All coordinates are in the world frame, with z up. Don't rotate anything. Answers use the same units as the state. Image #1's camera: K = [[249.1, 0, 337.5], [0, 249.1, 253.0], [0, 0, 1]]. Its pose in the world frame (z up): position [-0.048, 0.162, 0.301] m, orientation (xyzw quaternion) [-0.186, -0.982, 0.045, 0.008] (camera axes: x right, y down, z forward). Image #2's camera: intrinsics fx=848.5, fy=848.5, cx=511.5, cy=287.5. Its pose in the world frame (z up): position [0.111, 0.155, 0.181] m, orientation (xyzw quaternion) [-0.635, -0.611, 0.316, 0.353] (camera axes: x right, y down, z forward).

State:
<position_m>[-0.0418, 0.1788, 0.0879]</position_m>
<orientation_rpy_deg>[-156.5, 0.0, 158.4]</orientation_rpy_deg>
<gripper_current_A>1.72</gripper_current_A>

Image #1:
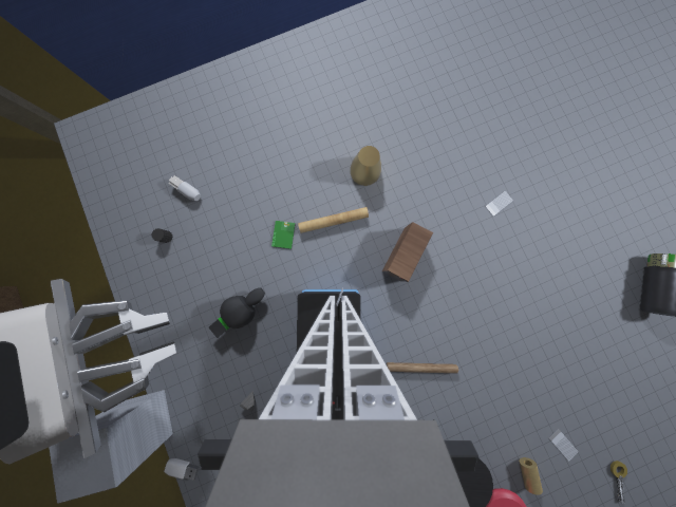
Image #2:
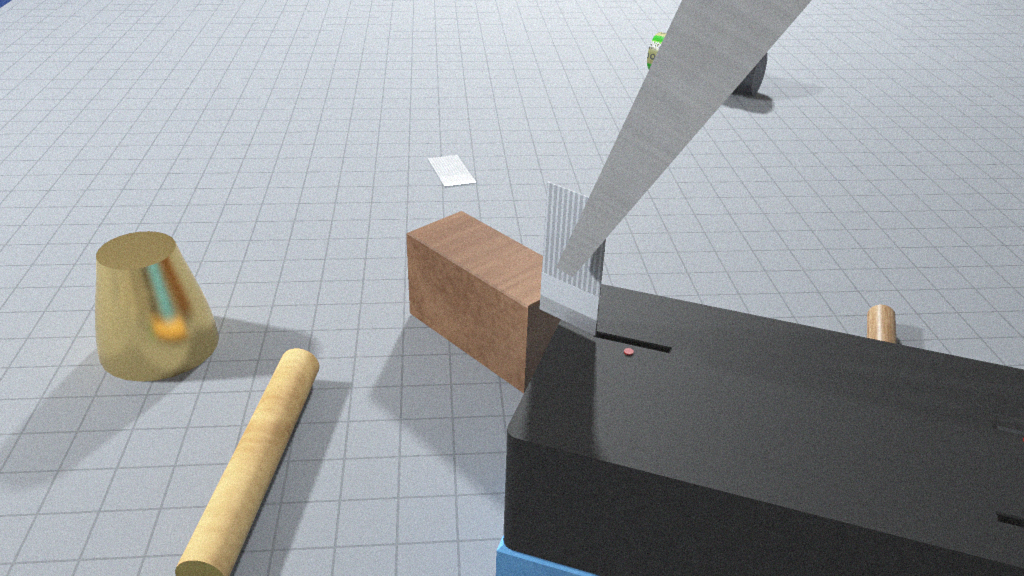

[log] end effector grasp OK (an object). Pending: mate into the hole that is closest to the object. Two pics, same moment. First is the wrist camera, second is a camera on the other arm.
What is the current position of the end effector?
[-0.0418, 0.1788, 0.0879]
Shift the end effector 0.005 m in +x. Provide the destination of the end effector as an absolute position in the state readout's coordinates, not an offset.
[-0.0368, 0.1788, 0.0879]
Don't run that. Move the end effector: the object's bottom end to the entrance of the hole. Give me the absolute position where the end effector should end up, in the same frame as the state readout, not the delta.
[-0.0352, 0.1925, 0.0870]
